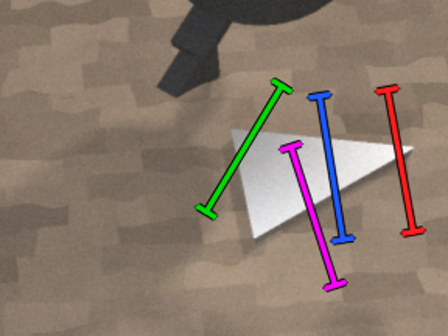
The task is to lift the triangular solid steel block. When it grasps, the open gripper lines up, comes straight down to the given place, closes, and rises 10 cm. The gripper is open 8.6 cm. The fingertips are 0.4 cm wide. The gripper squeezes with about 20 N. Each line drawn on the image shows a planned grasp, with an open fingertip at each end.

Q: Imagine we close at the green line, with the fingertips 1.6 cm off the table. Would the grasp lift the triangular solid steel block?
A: No
